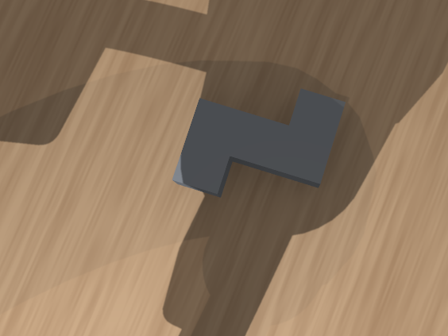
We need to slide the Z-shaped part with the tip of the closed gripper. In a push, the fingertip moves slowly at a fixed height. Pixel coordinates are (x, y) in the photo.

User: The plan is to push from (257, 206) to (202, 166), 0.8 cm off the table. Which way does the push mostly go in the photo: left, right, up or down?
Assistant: left

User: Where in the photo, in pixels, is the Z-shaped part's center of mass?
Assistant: (260, 143)

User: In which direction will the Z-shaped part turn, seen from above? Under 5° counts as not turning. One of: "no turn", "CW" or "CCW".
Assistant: CW
